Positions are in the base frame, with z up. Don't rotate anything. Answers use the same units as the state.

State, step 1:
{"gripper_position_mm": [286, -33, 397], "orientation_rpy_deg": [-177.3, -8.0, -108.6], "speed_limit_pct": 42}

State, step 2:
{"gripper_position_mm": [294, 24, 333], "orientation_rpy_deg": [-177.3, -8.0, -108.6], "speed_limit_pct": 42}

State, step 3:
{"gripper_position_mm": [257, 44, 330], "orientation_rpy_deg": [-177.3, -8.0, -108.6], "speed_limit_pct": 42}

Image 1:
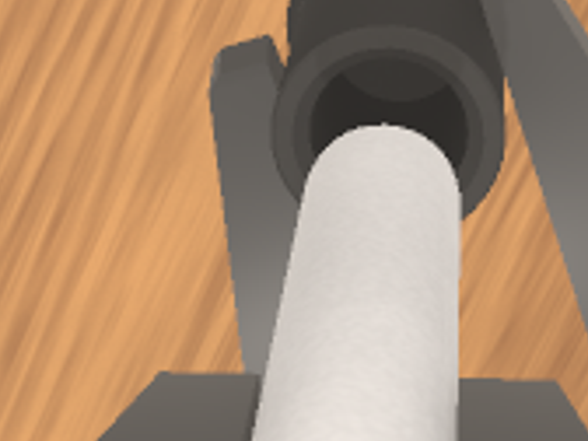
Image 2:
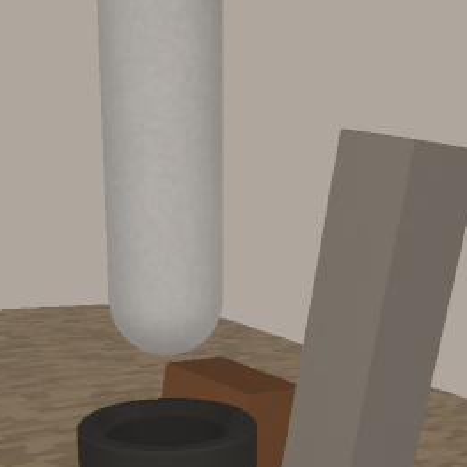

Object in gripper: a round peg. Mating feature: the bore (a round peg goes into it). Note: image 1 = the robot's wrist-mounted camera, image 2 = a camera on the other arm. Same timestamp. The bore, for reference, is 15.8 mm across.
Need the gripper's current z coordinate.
330 mm
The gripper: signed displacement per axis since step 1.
[-29, 77, -67]
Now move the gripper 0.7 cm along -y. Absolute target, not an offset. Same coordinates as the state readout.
[257, 37, 330]
